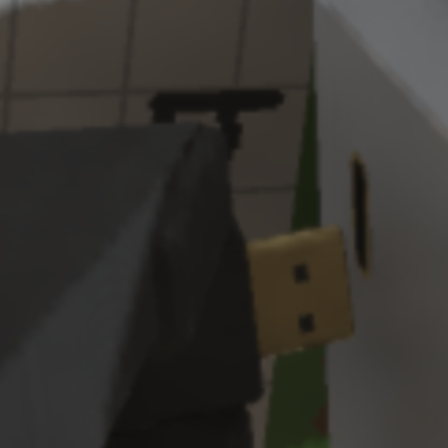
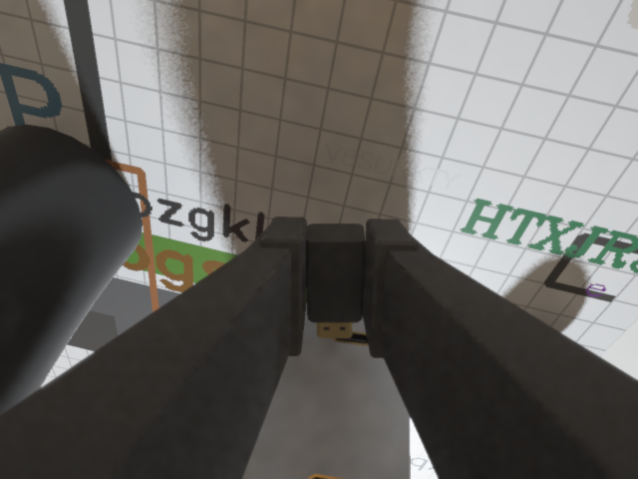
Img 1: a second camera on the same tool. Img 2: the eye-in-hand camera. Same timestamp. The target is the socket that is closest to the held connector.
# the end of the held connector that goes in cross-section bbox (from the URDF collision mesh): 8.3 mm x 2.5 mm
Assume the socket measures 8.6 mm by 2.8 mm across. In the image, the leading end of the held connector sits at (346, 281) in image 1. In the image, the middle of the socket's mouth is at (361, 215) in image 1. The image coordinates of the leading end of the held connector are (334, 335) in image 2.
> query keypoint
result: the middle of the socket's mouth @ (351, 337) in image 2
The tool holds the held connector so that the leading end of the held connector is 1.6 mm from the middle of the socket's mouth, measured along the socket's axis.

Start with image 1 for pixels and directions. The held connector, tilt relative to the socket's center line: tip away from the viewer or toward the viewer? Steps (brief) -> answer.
Tip at (346, 281)
10 mm back along its center line: (204, 311)
If it were straight, that would be at (207, 313)
The difference has a component of 2.9 px away from the viewer
At about 2.81 px/mm, that's 2.9 / 2.81 = 1.0 mm
Its tail end leans asin(1.0 / 10) = 6° that way, so its tip points toward the viewer
Answer: toward
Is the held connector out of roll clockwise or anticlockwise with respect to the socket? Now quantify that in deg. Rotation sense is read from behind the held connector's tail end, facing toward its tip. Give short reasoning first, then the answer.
Across its tip, its midline runs from (340, 225) to (352, 336)
Matched to the socket, that would run from (342, 229) to (350, 332)
So it's rolled about 8° anticlockwise
Answer: 8° anticlockwise
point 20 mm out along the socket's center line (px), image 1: (74, 278)
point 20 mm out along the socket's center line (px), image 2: (357, 275)
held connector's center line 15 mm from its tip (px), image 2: (334, 284)
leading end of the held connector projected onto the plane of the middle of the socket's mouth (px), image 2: (334, 339)
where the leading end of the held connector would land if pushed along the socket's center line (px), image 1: (368, 276)
